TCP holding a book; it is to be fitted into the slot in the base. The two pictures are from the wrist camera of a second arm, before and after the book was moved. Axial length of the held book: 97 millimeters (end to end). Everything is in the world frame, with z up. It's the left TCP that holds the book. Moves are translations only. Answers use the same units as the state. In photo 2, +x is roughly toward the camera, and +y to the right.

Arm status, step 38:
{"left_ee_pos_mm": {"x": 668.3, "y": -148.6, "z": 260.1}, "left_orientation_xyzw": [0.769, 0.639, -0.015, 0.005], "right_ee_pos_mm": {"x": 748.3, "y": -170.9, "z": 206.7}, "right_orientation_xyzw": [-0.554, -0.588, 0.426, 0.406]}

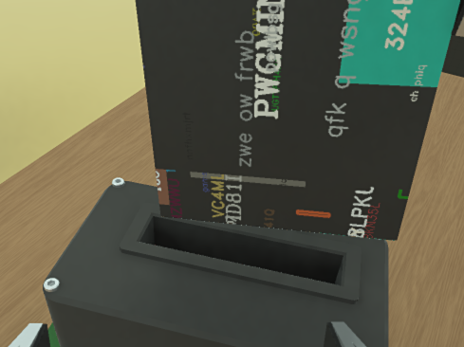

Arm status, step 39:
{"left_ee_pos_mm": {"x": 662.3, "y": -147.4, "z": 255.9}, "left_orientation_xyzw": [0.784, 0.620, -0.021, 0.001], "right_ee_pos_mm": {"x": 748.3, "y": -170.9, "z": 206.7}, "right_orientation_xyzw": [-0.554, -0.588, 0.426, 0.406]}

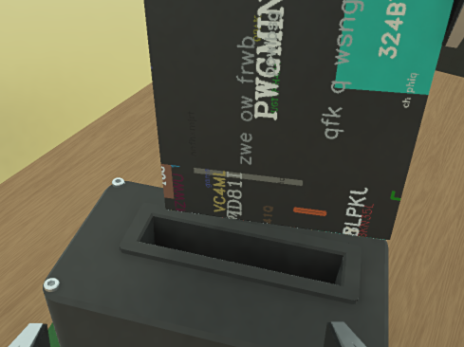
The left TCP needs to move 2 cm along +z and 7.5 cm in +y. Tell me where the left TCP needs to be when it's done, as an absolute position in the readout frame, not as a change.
{"x": 662.3, "y": -72.4, "z": 275.9}

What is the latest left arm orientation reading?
[0.784, 0.620, -0.021, 0.001]
